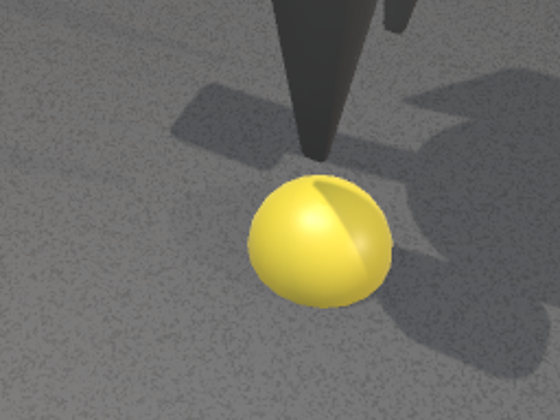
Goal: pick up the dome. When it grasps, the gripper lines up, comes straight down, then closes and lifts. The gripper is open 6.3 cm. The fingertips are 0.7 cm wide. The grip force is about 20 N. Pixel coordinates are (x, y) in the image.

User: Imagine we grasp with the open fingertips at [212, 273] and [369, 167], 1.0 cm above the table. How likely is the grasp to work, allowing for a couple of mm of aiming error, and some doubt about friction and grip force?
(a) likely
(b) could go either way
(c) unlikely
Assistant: b
